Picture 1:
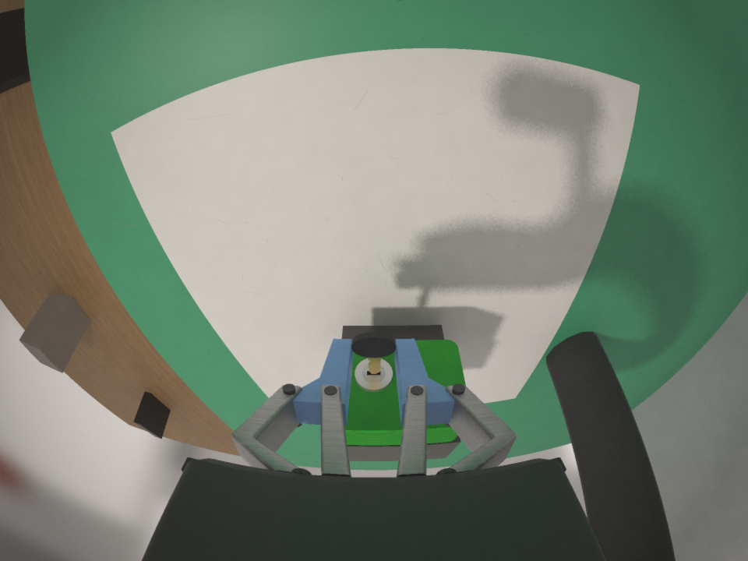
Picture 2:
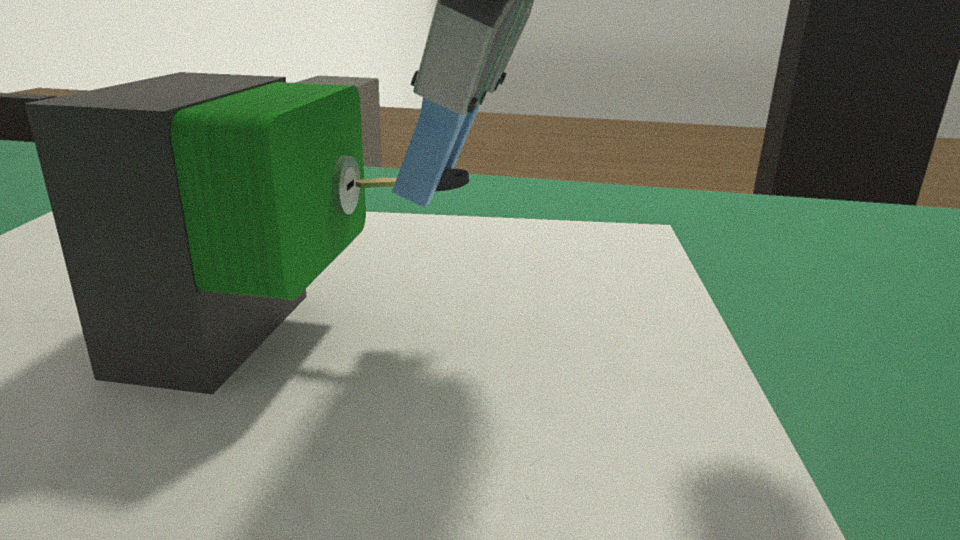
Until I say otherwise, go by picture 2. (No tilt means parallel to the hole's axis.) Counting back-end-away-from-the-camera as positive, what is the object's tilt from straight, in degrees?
-2 degrees
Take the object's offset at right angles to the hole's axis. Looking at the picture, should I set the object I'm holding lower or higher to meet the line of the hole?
lower
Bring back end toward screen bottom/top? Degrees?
Toward screen bottom, 6°
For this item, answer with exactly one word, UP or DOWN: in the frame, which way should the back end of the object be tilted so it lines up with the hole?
DOWN
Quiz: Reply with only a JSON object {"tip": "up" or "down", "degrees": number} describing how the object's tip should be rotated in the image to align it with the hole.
{"tip": "up", "degrees": 6}
